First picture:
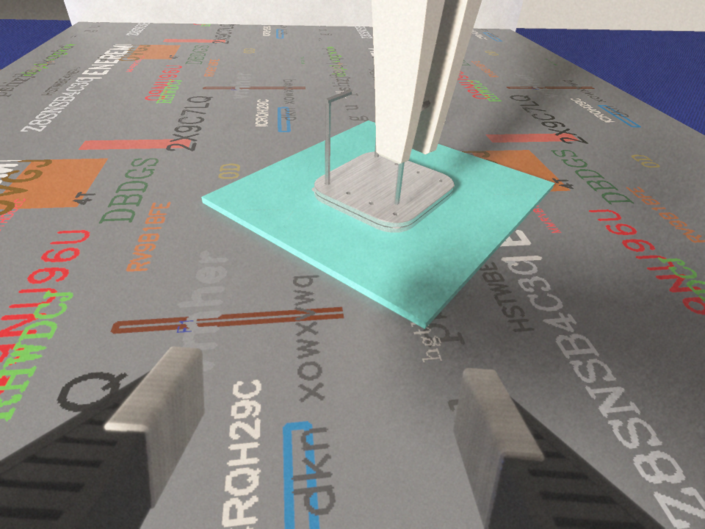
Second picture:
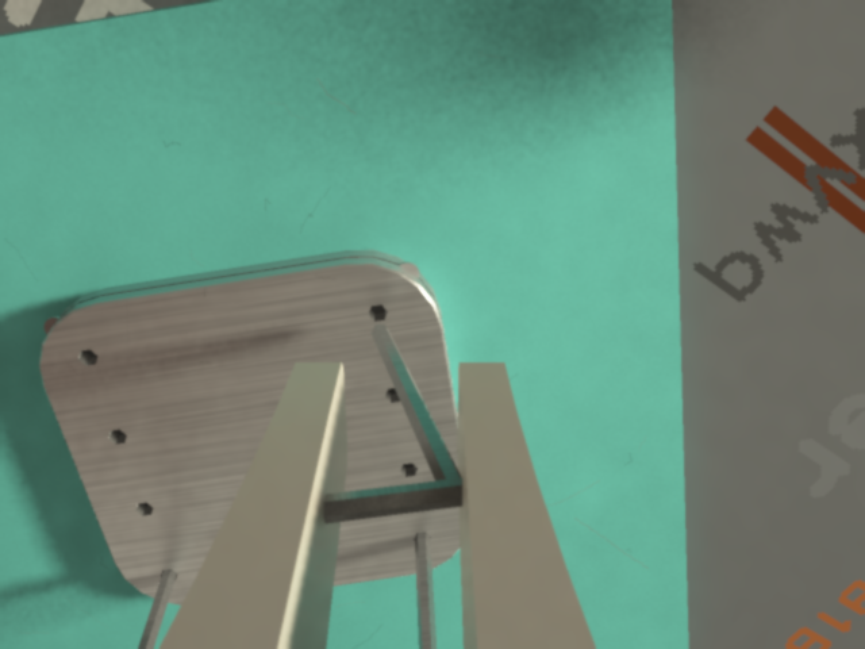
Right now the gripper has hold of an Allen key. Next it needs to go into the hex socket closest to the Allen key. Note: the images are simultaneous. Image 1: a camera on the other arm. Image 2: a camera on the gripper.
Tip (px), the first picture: [396, 203]
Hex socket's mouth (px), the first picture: [395, 213]
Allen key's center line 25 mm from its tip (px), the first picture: [400, 172]
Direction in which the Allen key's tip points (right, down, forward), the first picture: [0.00, 0.62, 0.78]
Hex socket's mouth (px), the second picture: [378, 313]
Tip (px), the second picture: [379, 331]
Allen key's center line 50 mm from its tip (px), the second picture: [434, 448]
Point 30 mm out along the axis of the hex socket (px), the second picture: [375, 389]
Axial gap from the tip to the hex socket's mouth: 8.2 mm
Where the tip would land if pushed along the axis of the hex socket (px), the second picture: [380, 313]
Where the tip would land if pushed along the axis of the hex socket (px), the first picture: [395, 214]
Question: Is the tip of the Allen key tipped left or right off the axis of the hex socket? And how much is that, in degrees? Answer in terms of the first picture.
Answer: 0 degrees
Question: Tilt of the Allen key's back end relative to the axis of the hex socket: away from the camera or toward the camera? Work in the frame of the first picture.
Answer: Toward
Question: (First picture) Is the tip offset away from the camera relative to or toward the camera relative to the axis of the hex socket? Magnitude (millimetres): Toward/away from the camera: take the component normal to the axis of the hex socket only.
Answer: Toward, 0.3 mm
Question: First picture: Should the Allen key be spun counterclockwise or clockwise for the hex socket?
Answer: Counterclockwise
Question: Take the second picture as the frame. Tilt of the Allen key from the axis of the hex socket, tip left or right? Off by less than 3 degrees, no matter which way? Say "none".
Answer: Left
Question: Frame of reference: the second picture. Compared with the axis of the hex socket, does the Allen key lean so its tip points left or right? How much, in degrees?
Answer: Left, 9 degrees
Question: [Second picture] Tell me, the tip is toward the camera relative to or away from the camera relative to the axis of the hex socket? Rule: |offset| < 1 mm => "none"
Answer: none
